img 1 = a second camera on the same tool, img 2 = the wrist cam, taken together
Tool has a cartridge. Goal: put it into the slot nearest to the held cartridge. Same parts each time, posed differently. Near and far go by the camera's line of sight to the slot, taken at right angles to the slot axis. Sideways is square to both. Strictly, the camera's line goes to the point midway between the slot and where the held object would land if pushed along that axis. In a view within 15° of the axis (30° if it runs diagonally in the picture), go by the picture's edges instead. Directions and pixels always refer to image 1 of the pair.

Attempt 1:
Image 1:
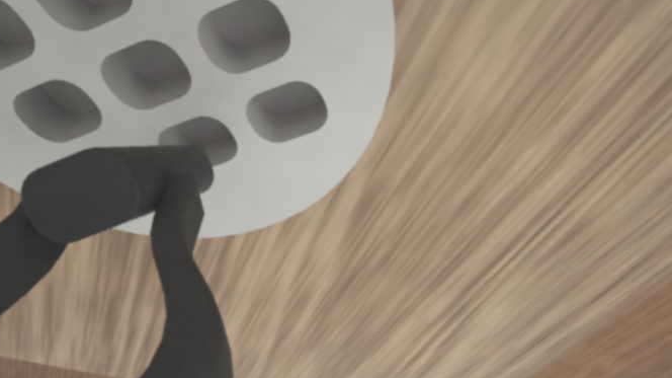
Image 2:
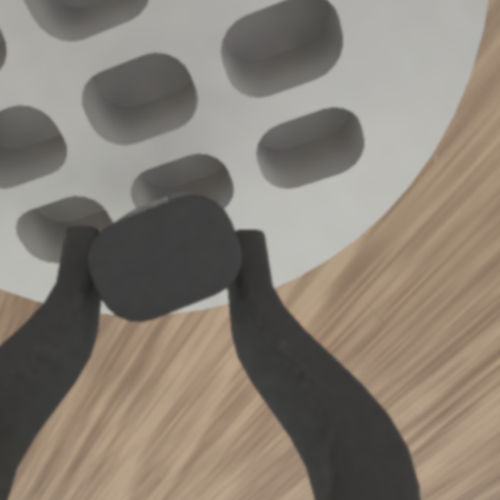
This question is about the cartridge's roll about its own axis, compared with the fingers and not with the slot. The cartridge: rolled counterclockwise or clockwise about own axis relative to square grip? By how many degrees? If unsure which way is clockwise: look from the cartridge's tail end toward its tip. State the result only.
23° counterclockwise
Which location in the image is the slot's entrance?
(198, 145)
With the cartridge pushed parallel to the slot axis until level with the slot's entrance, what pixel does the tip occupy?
(187, 149)

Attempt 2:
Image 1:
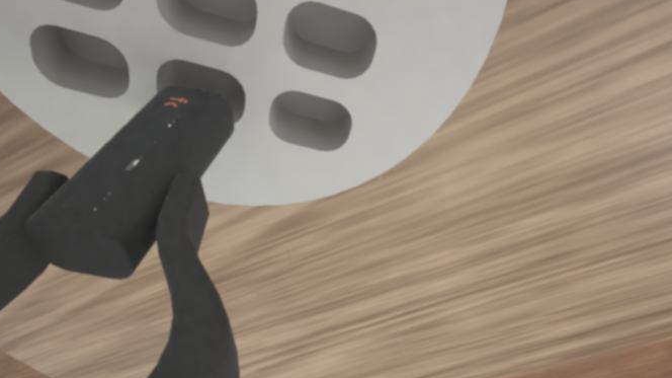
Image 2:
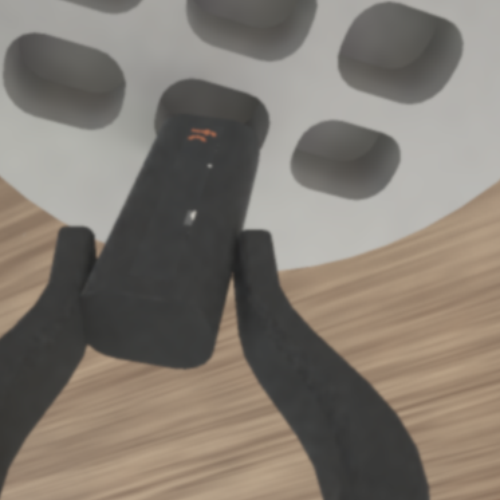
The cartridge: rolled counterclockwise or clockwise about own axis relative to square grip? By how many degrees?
0°
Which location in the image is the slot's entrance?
(201, 94)
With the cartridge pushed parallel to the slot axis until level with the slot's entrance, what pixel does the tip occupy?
(201, 103)
